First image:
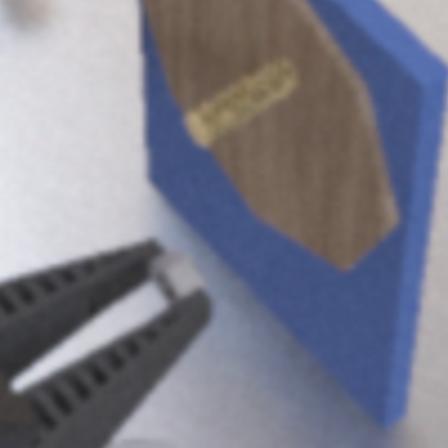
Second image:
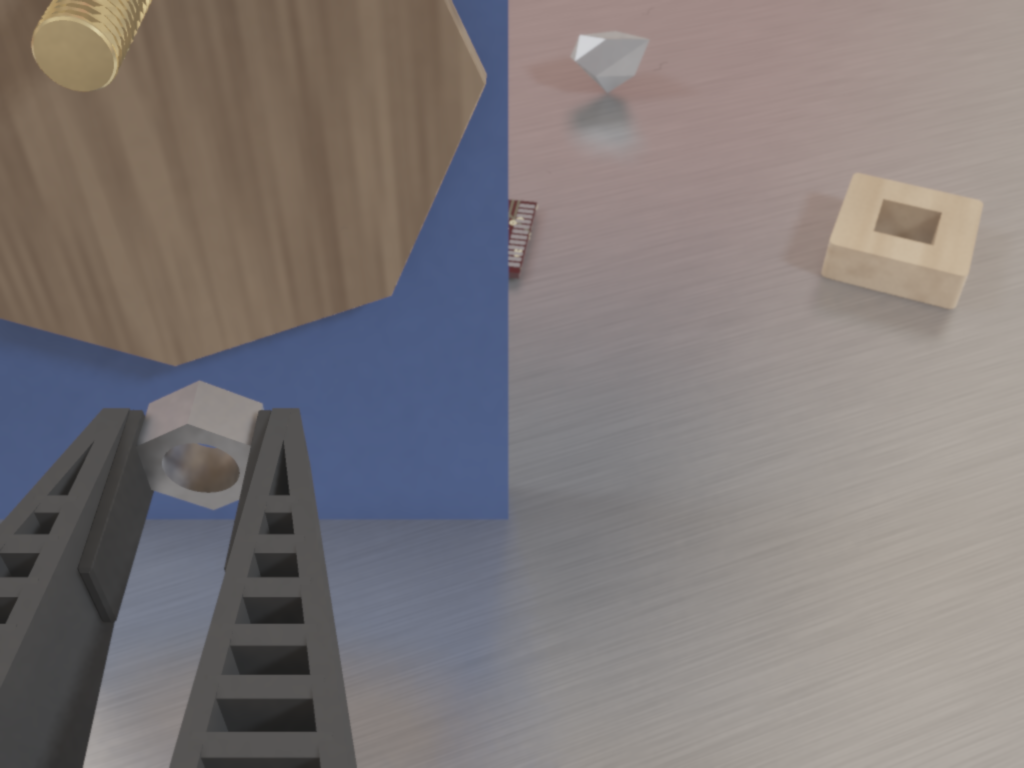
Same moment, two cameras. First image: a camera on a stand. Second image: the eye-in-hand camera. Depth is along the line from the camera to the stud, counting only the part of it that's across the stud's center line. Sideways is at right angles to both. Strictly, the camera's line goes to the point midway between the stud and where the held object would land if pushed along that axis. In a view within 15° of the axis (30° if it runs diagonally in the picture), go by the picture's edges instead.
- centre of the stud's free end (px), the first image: (196, 130)
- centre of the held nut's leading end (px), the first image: (189, 274)
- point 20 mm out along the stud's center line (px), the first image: (124, 175)
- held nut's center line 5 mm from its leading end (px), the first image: (173, 285)
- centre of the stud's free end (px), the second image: (73, 56)
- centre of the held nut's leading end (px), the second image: (212, 423)
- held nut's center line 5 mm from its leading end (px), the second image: (204, 456)
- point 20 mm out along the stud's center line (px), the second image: (4, 181)
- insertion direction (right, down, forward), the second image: [0.00, -0.71, 0.70]
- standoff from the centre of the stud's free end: 7.2 mm
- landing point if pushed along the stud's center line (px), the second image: (223, 379)
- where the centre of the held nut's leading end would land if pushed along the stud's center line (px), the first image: (214, 258)
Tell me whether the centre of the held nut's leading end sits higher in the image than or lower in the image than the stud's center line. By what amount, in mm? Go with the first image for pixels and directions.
26.7 mm lower
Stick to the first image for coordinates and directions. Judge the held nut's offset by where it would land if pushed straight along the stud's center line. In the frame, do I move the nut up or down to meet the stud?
up
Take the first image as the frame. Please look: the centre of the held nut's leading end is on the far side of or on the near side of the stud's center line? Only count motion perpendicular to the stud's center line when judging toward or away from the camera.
far side
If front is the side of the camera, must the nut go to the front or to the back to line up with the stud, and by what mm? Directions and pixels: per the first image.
To the front, 33.8 mm.
